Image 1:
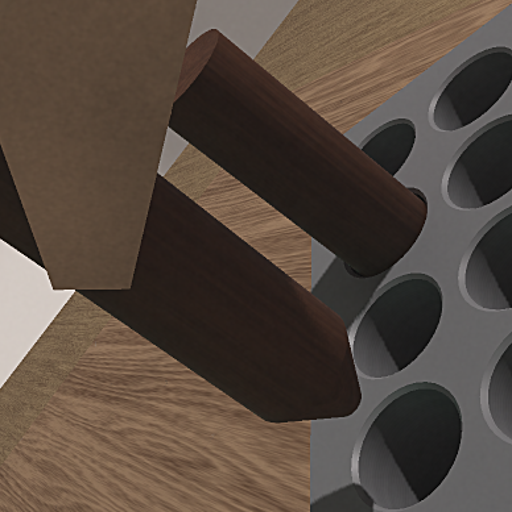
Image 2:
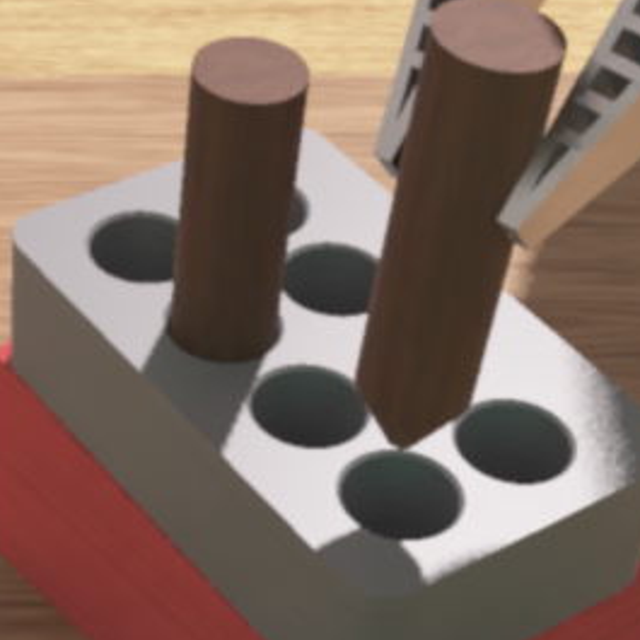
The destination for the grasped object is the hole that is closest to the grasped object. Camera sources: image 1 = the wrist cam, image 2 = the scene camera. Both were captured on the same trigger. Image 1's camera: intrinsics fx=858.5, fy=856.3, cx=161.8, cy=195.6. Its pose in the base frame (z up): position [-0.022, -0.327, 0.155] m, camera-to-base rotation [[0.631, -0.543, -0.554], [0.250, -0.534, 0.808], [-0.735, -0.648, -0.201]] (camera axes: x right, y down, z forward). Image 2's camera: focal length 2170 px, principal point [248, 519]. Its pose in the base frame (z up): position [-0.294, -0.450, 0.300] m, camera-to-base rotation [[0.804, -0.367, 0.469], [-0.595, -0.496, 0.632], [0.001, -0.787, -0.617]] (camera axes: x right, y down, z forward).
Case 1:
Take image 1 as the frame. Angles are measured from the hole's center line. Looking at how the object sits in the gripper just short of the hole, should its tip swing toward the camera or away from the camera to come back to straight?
Its tip should swing 2° toward the camera.
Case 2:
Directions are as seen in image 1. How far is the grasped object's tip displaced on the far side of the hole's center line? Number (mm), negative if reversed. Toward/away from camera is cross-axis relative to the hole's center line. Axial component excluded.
1.8
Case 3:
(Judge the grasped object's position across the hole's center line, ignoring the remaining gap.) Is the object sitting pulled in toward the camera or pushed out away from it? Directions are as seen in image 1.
Pushed out away from the camera, 1.8 mm.
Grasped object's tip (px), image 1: [348, 401]
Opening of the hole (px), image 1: [404, 444]
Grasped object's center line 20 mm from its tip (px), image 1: [260, 337]
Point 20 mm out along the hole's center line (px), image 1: [316, 384]
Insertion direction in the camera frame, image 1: [0.76, 0.56, 0.32]
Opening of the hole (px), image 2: [400, 494]
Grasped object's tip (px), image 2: [400, 438]
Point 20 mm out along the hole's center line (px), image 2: [417, 408]
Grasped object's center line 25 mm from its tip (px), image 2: [428, 324]
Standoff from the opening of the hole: 12.1 mm
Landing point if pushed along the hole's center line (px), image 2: [391, 489]
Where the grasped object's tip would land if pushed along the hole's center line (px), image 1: [399, 437]
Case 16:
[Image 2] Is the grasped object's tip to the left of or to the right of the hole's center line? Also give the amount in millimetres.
1.8 mm left
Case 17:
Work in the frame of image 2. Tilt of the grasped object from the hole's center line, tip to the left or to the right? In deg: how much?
2 degrees left
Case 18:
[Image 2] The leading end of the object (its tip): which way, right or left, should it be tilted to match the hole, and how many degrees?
Right, 2°
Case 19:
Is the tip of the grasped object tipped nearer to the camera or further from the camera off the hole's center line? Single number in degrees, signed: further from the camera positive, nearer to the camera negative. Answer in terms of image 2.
-1
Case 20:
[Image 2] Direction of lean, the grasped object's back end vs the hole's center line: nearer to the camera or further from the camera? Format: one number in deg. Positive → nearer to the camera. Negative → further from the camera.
-1
